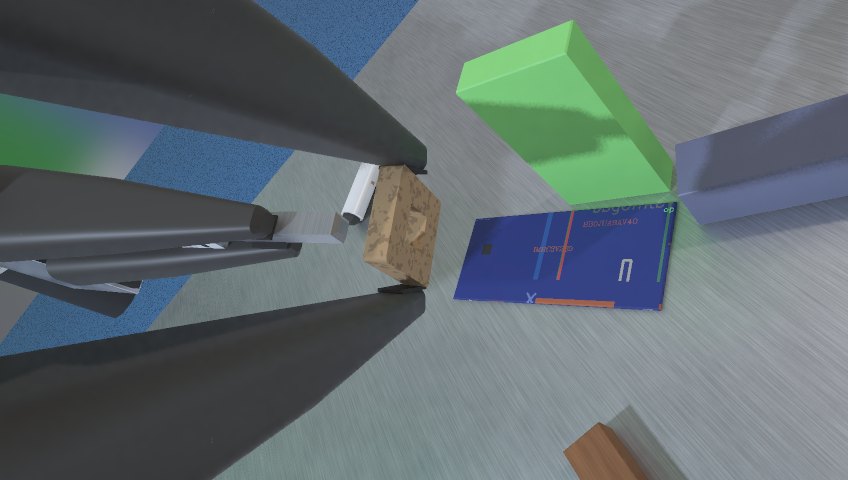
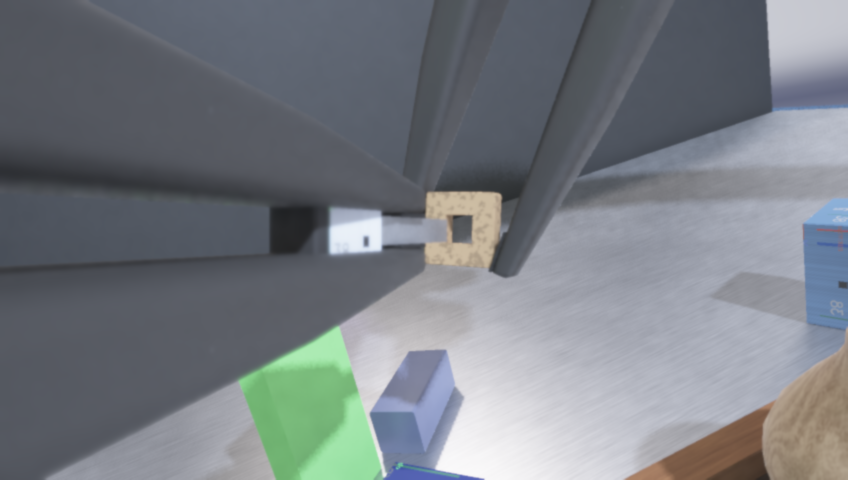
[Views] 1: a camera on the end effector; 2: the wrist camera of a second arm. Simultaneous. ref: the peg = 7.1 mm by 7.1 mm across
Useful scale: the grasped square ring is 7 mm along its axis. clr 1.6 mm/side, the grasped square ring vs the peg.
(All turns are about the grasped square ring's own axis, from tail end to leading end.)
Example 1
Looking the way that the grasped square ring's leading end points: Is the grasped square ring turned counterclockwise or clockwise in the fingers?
clockwise
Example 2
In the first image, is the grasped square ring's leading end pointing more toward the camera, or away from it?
away
